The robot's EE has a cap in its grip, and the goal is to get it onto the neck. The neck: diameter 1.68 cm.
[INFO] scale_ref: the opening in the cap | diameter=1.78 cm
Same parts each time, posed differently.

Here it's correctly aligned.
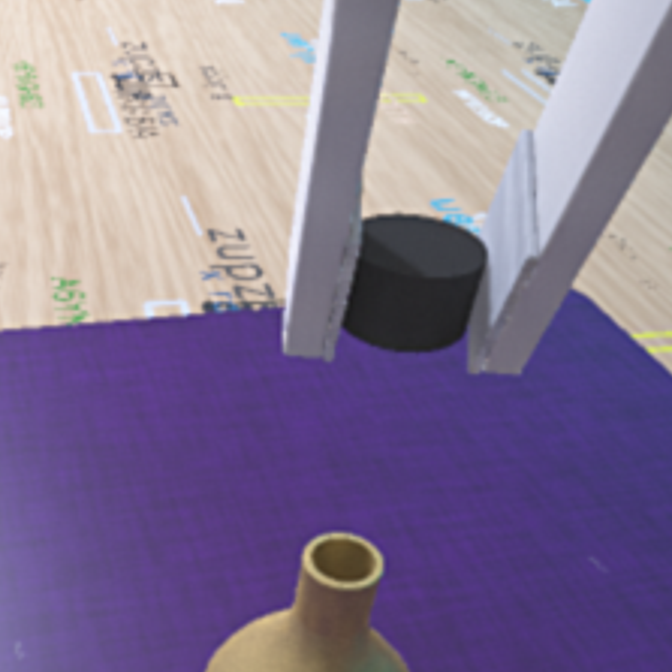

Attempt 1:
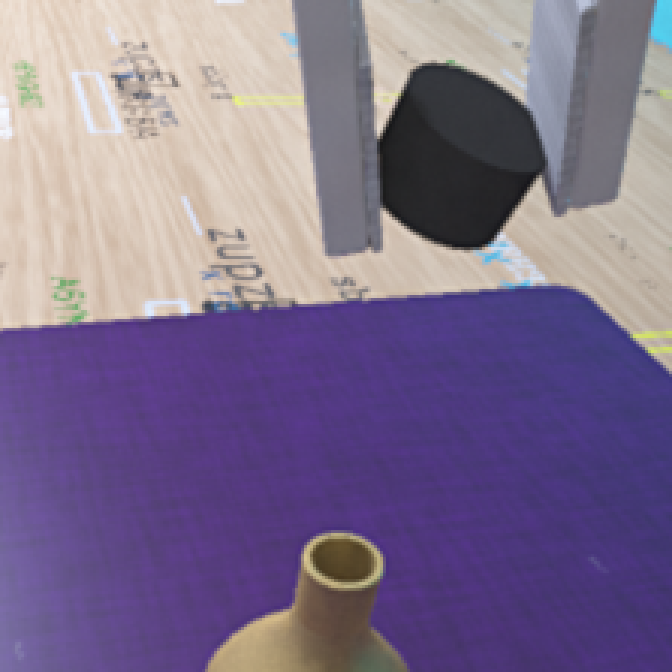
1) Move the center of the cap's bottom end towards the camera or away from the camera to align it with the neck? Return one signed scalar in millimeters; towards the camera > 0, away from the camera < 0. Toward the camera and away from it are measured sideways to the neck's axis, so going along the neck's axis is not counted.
-2.8

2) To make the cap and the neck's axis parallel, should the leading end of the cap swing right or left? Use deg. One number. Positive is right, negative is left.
18
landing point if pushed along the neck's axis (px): (344, 569)

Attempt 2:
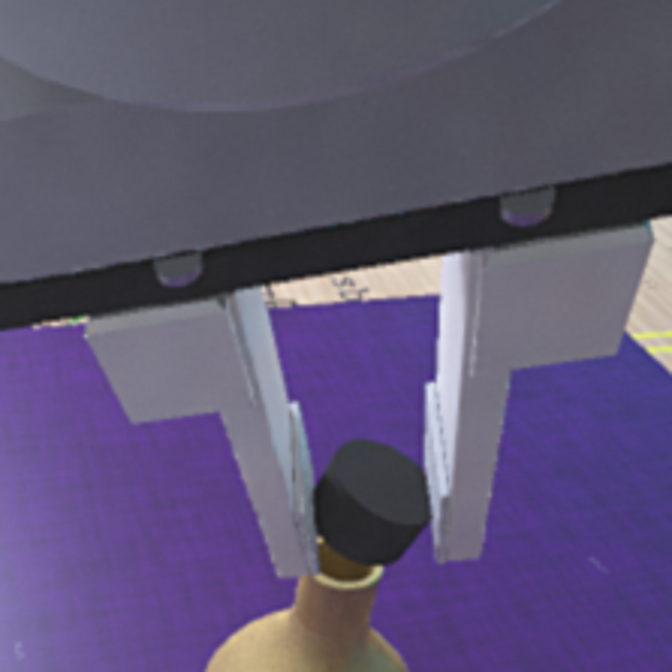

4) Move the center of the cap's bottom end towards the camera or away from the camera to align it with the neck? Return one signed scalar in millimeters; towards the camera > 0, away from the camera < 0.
-4.8

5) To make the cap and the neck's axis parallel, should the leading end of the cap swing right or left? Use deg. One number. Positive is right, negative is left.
18
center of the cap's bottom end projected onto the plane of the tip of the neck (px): (343, 575)

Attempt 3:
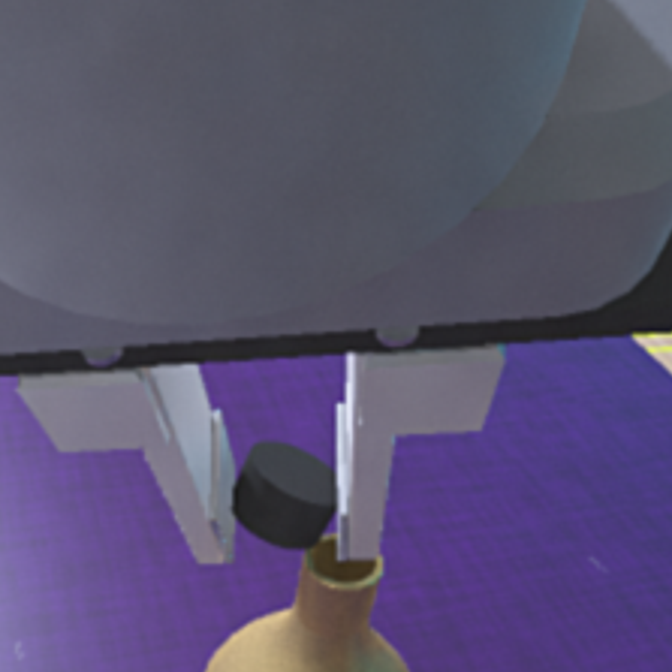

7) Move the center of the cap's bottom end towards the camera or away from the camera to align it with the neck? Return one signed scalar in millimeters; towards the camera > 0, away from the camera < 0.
4.8

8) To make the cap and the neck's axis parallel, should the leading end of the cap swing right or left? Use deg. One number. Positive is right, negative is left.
17
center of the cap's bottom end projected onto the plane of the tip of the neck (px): (272, 531)

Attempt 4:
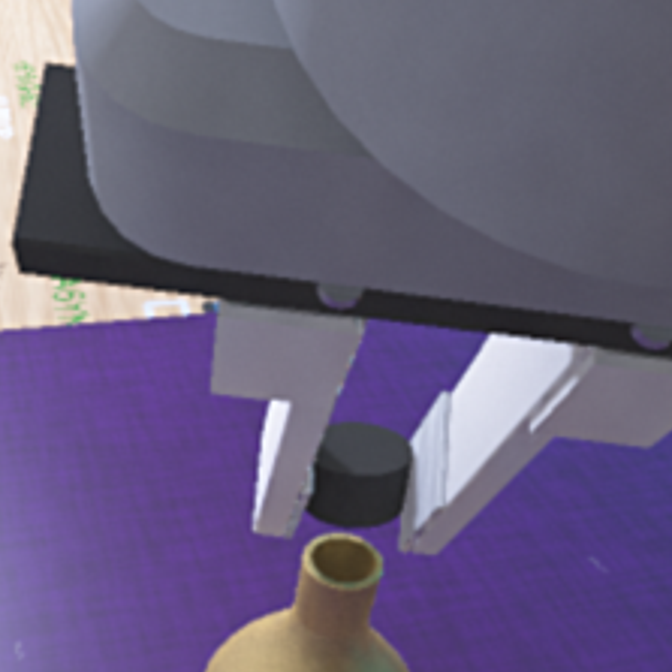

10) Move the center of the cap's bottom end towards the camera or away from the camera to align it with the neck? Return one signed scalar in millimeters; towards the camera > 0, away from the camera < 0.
5.7

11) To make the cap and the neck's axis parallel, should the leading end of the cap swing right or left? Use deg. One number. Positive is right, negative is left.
-5
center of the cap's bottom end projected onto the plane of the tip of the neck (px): (341, 540)

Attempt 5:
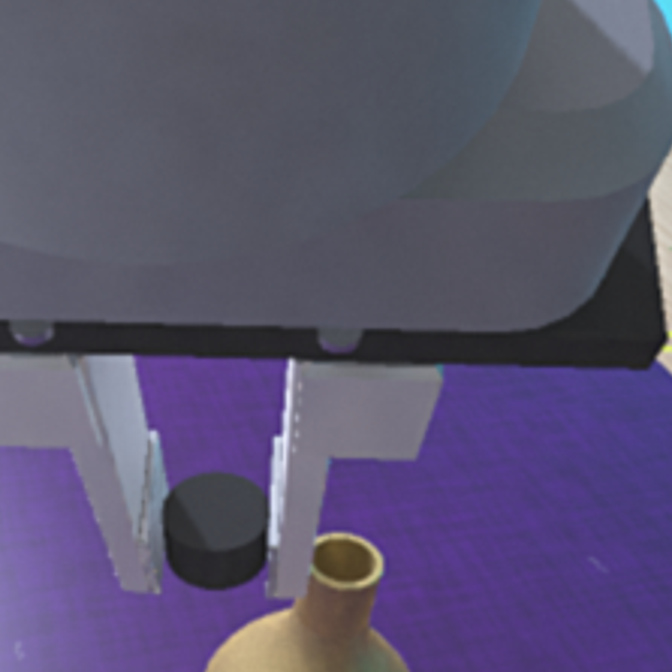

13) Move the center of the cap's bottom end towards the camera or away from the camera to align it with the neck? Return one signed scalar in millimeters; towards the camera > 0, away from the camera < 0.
-4.5

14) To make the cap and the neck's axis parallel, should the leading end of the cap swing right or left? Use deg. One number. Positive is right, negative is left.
-4
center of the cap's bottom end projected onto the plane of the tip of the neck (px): (217, 556)

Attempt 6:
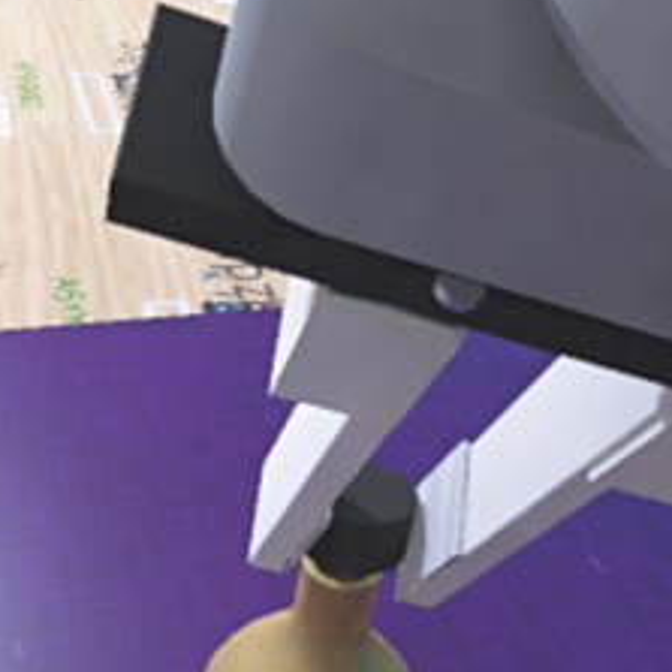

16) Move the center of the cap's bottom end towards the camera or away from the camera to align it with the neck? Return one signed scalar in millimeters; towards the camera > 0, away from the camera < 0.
-5.3

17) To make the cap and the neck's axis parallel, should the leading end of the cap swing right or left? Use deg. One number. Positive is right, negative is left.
-3
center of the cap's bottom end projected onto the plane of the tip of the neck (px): (343, 577)
